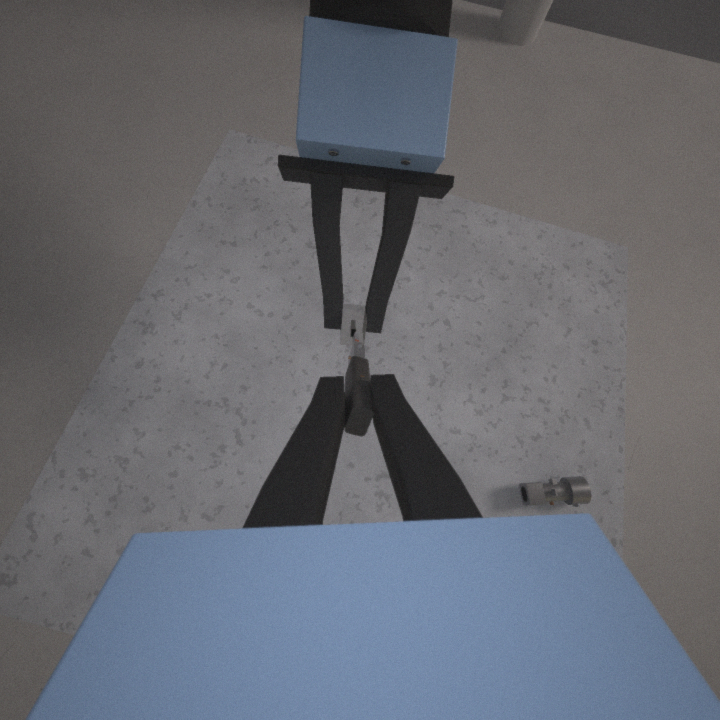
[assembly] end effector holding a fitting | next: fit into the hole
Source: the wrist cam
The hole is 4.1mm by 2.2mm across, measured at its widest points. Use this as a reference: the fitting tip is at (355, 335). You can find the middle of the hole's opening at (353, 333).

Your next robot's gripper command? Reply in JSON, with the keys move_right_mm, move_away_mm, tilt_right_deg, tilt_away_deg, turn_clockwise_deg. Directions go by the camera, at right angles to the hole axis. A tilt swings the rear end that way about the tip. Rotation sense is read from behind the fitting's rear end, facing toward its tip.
{"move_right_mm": -1.1, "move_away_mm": 0.4, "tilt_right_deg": 0, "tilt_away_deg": 0, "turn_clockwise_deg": -12}
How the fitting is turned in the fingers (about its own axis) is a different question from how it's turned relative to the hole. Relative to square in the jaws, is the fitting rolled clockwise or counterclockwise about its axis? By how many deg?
Hard to tell from this view: somewhere between 47° clockwise and 12° clockwise. A closer look or another angle would help.
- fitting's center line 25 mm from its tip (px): (356, 358)
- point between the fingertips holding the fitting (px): (357, 387)
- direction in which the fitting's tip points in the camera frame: [-0.03, -0.46, 0.89]
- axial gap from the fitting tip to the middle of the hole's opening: 4 mm
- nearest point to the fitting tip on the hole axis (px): (353, 336)
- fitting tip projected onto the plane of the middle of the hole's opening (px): (355, 332)
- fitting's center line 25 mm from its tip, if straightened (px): (356, 358)
